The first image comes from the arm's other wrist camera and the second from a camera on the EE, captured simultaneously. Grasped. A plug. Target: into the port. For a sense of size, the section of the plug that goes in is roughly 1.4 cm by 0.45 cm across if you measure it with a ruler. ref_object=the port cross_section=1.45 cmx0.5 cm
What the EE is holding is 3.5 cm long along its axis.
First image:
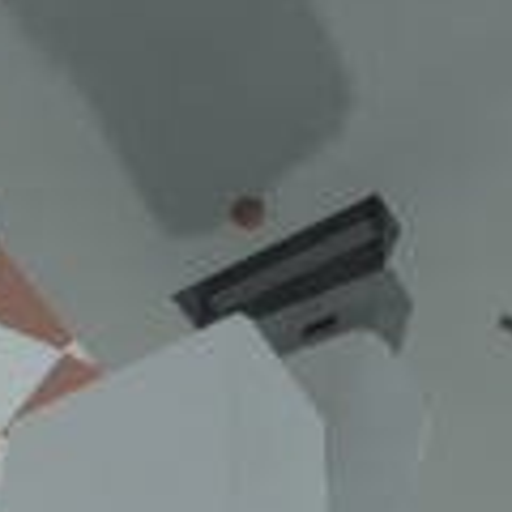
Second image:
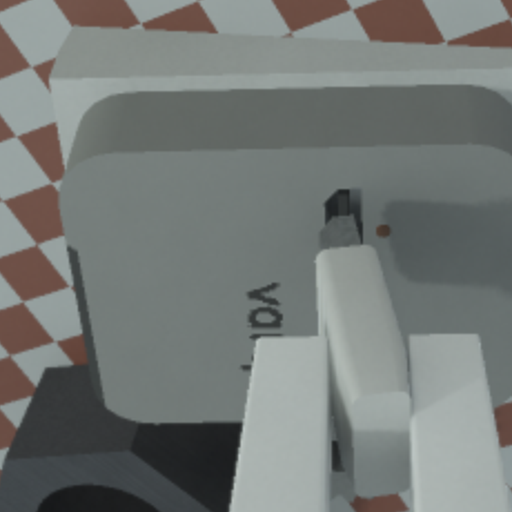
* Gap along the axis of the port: 5.6 mm
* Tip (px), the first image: (306, 335)
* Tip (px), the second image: (337, 261)
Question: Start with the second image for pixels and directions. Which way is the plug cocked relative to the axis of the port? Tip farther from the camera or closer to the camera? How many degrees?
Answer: Farther, 8°
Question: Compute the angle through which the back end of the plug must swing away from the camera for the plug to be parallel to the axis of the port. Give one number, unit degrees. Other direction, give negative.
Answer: +8
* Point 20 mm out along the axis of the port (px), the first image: (296, 482)
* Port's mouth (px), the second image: (344, 230)
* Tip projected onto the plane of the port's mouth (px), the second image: (337, 233)
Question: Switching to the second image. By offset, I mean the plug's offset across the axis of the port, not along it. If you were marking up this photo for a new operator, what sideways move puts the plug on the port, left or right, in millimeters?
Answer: Right, 0.8 mm
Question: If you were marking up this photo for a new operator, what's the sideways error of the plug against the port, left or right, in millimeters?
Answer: Left, 0.8 mm
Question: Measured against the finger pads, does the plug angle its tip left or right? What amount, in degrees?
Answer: Left, 8°
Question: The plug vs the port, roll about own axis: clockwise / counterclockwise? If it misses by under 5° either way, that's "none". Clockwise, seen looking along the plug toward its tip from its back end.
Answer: none
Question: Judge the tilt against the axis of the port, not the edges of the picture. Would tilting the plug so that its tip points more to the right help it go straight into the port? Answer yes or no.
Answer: yes
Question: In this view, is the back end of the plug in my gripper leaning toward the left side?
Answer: No
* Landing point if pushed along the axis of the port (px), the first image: (305, 281)
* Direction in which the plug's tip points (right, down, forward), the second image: [-0.16, -0.39, 0.90]
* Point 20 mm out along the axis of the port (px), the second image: (343, 339)
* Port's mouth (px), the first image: (293, 274)
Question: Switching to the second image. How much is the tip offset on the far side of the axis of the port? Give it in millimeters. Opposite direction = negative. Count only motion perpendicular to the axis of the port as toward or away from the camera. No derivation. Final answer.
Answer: +0.4
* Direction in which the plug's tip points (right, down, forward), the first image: [0.21, -0.54, 0.81]
